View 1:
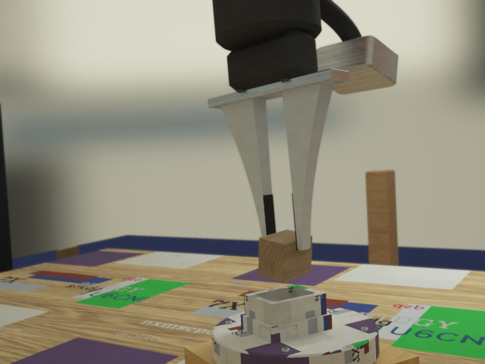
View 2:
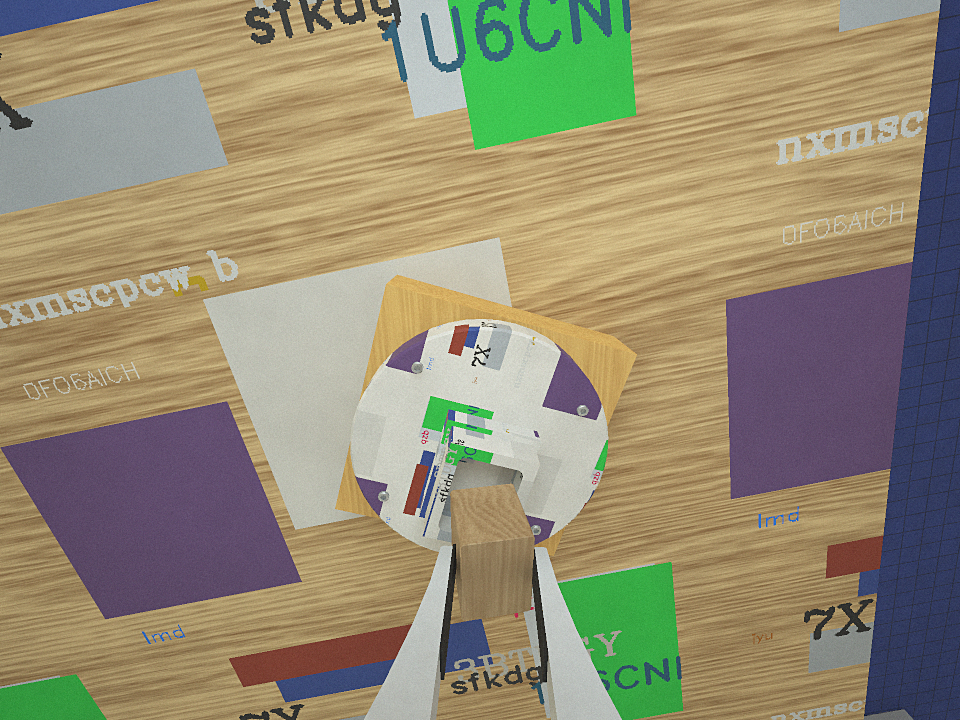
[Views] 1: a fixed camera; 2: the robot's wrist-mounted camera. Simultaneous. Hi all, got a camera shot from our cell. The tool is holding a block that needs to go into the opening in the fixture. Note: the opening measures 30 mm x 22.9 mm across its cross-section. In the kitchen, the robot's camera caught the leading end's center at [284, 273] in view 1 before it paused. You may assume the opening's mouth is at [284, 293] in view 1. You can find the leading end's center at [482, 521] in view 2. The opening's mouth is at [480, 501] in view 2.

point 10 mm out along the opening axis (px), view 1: [283, 277]
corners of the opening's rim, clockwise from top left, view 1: [253, 294], [294, 286], [316, 293], [273, 301]
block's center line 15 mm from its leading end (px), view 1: [285, 249]
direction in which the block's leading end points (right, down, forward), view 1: [-0.01, 0.98, 0.18]
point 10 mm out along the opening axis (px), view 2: [481, 520]
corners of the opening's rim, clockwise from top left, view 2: [459, 456], [524, 471], [498, 542], [436, 529]
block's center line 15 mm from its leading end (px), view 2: [491, 557]
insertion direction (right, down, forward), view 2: [-0.04, -0.31, 0.95]
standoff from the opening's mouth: 12.0 mm
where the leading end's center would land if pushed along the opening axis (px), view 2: [480, 498]
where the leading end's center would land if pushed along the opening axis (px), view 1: [285, 293]
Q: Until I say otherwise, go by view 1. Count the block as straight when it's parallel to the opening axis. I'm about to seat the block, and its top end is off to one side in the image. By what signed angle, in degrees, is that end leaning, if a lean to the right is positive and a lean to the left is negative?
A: 4°
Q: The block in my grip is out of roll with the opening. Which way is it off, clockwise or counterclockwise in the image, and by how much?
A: Counterclockwise, by 17°.
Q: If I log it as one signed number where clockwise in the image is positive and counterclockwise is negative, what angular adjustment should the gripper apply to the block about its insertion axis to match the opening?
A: 17°
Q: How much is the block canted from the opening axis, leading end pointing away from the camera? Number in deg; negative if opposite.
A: 7
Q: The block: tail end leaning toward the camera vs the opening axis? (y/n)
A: yes
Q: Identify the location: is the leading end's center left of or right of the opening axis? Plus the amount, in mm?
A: 0.8 mm right
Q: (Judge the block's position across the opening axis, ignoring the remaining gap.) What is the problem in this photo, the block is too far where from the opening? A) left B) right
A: B
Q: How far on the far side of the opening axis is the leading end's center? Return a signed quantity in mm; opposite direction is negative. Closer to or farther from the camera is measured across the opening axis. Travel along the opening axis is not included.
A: 0.6
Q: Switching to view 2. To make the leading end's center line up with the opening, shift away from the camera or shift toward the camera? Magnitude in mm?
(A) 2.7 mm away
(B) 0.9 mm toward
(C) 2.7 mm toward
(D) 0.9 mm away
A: D
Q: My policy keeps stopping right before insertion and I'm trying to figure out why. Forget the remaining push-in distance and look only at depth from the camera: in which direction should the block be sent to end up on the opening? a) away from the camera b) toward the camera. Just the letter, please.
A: a
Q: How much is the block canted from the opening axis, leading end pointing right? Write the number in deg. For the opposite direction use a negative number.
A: -8
